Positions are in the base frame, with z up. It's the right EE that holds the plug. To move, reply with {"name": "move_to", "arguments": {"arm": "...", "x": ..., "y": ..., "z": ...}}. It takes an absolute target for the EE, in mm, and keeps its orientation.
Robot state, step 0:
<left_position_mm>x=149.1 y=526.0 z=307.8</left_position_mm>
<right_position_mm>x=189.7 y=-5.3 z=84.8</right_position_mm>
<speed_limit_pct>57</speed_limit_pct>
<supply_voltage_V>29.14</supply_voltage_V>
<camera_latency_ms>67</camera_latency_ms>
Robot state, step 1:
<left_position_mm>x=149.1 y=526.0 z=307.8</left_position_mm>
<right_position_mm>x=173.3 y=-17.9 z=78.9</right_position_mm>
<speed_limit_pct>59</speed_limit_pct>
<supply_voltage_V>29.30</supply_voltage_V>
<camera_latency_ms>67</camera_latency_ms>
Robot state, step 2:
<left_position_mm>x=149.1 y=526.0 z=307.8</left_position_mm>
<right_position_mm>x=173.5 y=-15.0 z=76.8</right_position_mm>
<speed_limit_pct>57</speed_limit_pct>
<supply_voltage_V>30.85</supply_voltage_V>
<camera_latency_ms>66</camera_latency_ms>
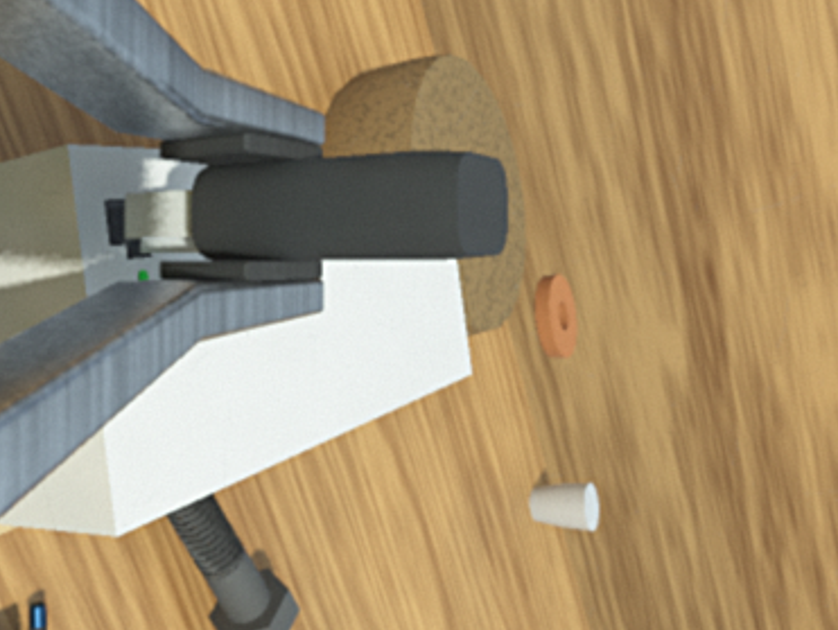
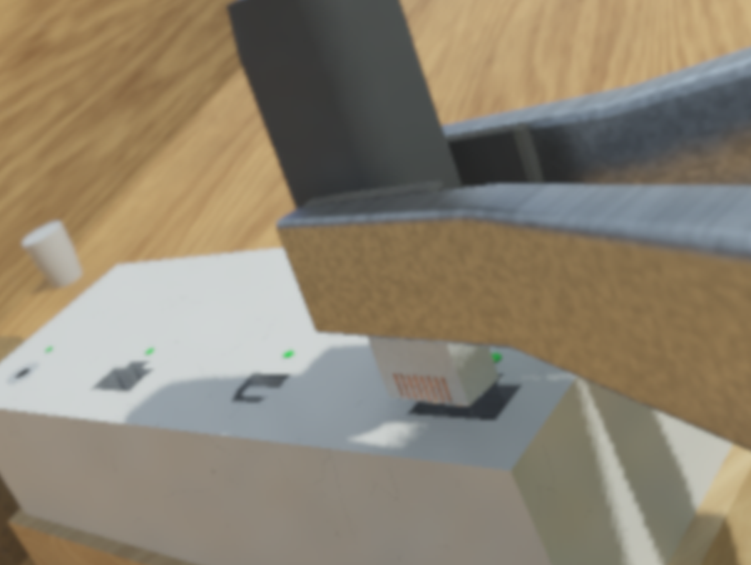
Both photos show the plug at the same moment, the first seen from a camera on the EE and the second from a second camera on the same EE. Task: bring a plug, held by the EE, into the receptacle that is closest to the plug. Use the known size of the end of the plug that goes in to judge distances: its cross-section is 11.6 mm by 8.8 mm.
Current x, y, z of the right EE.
x=173.5 y=-15.0 z=76.8
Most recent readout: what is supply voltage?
30.85 V
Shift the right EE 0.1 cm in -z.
{"name": "move_to", "arguments": {"arm": "right", "x": 173.5, "y": -15.0, "z": 75.8}}
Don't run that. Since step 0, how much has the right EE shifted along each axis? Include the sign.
x=-16.2 y=-9.7 z=-8.0
